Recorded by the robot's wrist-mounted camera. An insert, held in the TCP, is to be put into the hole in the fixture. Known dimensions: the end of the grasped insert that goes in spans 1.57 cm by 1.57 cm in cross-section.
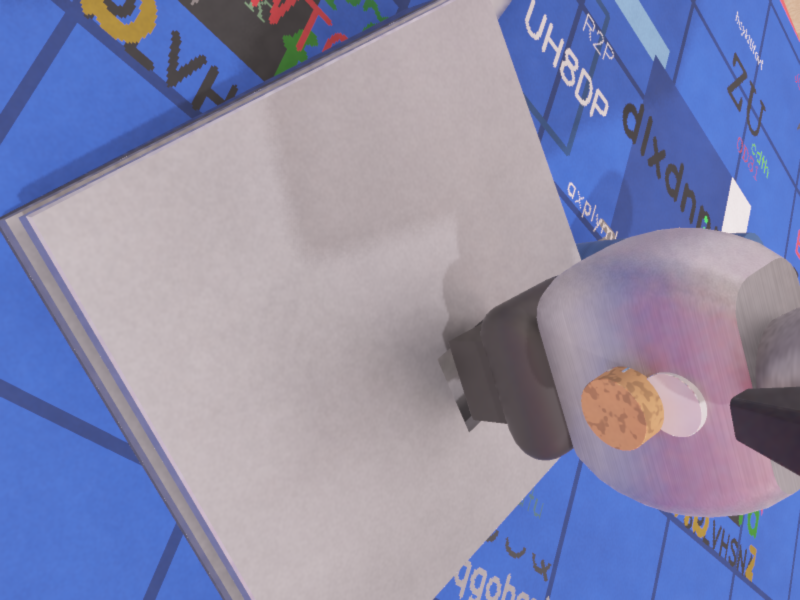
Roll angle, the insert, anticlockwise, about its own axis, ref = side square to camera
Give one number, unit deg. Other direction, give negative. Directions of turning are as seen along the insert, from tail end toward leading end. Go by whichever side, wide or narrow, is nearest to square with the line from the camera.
25
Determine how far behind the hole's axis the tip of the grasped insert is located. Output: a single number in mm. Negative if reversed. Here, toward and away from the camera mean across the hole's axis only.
-1
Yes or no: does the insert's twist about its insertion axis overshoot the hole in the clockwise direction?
Yes
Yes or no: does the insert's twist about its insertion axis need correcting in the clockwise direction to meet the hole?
No
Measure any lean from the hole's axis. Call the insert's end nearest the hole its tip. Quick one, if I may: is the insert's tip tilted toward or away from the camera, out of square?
Away
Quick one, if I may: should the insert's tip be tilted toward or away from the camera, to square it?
Toward
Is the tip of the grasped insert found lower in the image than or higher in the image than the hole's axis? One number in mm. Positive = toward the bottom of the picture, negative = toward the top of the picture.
-2
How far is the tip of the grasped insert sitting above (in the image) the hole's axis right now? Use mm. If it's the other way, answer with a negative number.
2
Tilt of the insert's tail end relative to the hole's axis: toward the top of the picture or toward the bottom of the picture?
Up
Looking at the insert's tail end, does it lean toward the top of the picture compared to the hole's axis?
Yes
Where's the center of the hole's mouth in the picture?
(480, 371)
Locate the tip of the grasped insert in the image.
(487, 363)
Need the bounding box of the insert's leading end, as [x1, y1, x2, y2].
[448, 312, 524, 416]
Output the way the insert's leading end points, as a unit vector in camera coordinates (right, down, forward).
[-0.60, 0.03, 0.80]
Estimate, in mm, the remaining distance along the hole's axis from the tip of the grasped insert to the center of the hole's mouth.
3 mm
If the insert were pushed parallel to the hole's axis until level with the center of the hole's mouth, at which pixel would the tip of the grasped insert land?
(476, 362)
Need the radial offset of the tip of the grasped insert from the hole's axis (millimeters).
2
